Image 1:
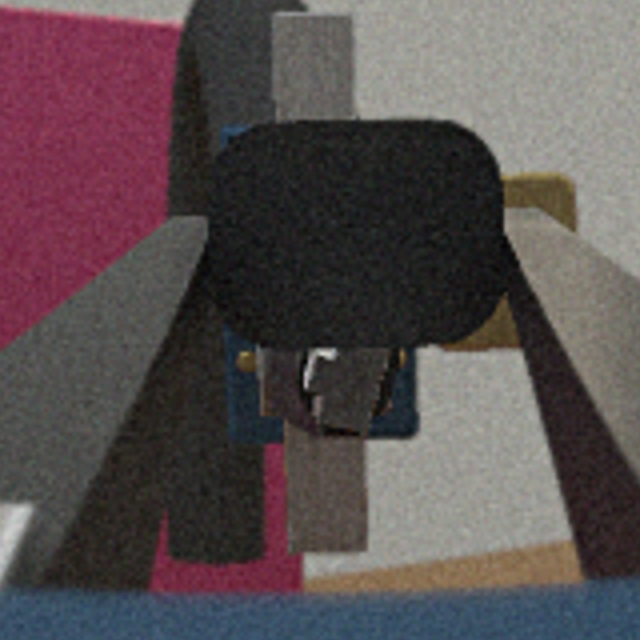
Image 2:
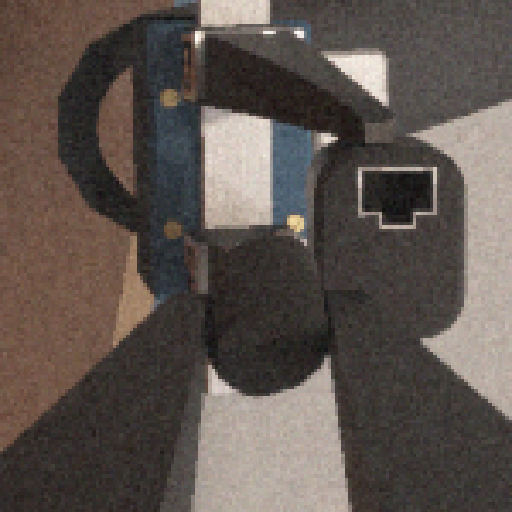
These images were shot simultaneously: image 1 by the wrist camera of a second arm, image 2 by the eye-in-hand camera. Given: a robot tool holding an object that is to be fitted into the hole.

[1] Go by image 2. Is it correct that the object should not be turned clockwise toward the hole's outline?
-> No
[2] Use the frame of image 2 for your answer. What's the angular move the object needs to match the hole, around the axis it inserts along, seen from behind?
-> 16.9 degrees clockwise
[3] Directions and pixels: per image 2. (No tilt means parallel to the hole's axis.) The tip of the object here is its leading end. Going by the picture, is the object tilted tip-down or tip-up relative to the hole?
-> tip-up
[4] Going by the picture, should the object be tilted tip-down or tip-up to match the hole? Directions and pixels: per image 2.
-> tip-down
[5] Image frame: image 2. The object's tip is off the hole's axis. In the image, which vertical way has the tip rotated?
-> Up
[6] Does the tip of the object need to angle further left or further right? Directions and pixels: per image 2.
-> Further left
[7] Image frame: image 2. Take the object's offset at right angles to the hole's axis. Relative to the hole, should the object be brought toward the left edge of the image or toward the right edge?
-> It should be brought toward the right edge.
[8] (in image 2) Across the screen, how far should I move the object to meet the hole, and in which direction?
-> 21.5 mm to the right
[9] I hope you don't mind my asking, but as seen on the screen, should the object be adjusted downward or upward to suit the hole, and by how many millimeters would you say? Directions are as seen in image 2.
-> Upward, 10.2 mm
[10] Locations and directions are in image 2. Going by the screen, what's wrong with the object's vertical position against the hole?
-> It's low
